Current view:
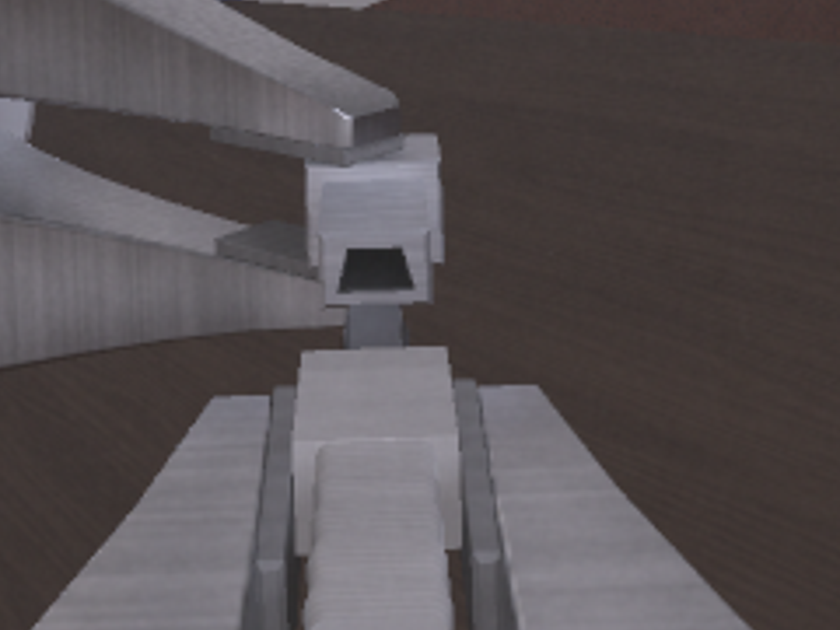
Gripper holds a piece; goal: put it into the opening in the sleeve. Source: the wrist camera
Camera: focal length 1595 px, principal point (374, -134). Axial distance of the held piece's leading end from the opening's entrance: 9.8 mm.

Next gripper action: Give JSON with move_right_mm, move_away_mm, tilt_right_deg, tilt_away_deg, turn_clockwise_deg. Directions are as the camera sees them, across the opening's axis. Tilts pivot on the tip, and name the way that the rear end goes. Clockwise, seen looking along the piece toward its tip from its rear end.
{"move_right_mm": 0.1, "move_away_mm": -0.2, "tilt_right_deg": 0, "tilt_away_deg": 0, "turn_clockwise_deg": 0}
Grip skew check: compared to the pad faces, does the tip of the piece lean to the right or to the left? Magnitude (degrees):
0°
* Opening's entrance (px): (375, 270)
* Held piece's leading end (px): (374, 319)
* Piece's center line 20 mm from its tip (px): (376, 445)
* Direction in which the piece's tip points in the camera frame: [0.00, -0.06, 1.00]
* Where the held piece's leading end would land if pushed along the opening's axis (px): (374, 273)
